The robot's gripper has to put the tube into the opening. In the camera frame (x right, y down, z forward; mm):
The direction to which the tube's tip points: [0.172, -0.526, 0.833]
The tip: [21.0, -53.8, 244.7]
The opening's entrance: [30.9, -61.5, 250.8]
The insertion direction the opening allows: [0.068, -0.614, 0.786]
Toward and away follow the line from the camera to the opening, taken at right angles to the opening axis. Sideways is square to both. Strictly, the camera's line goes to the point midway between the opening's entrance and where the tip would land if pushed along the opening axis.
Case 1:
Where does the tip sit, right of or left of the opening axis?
Left

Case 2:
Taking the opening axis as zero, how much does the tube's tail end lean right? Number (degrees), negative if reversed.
-5

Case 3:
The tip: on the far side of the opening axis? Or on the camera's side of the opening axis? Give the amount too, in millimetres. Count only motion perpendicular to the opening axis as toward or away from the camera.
1.5 mm to the far side

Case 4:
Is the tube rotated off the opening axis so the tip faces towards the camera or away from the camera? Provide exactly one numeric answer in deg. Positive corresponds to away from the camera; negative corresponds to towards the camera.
+6
